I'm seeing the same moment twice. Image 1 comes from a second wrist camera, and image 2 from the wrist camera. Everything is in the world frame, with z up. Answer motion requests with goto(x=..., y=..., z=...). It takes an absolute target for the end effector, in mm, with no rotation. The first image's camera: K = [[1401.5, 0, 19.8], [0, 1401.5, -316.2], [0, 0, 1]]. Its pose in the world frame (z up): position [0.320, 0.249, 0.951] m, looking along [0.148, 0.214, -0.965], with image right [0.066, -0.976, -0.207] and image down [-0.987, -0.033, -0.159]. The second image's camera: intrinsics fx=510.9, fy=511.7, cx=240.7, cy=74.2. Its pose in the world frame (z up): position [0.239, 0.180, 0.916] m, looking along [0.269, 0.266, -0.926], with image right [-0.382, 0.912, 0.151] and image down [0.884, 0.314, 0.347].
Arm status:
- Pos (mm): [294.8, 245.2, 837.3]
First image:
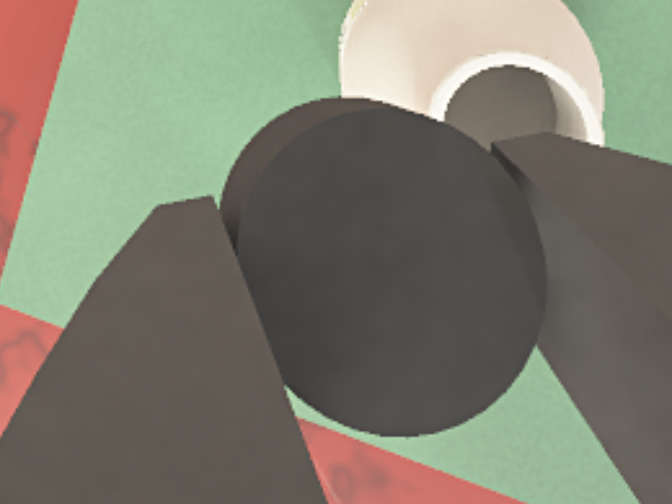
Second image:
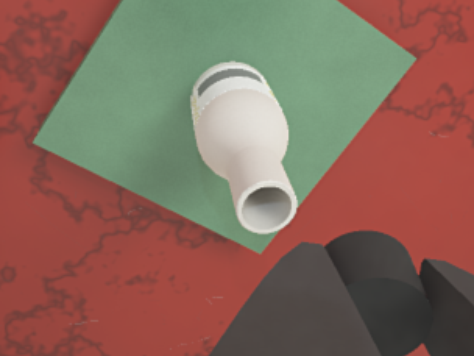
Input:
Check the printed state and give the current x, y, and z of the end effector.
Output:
[294.8, 245.2, 837.3]
